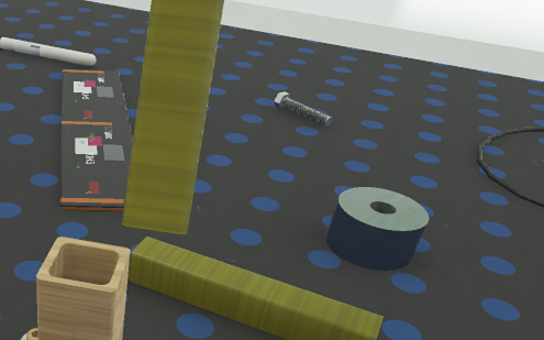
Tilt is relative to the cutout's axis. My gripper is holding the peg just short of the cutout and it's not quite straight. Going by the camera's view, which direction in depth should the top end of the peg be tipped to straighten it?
Toward the camera

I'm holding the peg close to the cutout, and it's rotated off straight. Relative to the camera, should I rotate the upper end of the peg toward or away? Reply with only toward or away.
toward

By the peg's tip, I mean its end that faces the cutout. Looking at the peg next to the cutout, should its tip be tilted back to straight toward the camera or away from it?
Its tip should be tilted back away from the camera.

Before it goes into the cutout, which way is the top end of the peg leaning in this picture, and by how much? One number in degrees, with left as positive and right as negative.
-3°

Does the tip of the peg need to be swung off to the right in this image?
Yes.

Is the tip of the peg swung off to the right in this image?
No.

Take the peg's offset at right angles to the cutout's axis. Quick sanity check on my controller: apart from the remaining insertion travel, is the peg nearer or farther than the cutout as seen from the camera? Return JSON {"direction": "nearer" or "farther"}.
{"direction": "nearer"}

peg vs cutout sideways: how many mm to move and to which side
16.0 mm, left

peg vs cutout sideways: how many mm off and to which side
16.0 mm, right

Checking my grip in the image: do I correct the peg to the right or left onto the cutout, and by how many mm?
Left, 16.0 mm
